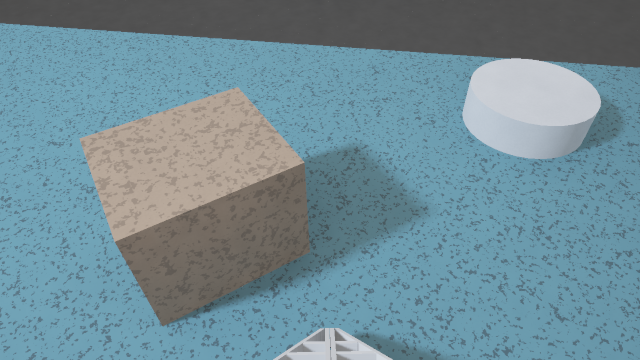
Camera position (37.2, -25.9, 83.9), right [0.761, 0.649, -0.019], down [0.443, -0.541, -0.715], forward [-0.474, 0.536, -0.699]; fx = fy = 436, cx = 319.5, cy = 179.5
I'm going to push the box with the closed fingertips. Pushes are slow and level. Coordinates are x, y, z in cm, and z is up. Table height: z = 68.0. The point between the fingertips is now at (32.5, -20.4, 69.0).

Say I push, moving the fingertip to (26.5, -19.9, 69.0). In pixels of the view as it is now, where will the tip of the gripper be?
(228, 242)

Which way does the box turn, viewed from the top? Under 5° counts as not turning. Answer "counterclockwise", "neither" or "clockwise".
neither
